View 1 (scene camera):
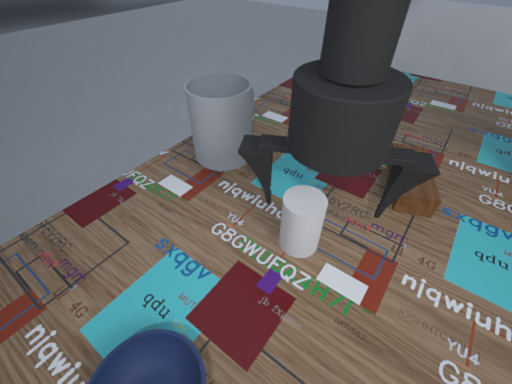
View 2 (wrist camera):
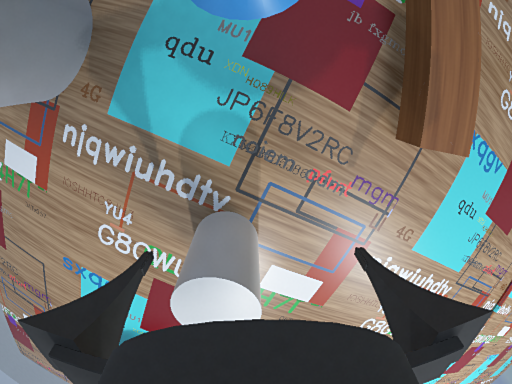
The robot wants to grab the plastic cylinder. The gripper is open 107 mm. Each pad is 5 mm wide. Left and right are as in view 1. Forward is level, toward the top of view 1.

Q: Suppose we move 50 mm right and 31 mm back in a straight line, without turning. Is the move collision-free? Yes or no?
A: No
